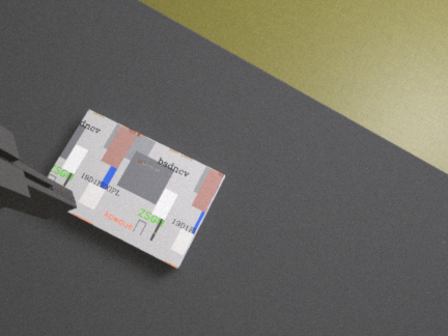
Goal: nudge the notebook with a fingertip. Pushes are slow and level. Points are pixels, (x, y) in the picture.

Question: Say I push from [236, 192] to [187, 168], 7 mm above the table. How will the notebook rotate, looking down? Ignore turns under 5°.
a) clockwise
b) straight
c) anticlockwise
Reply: c
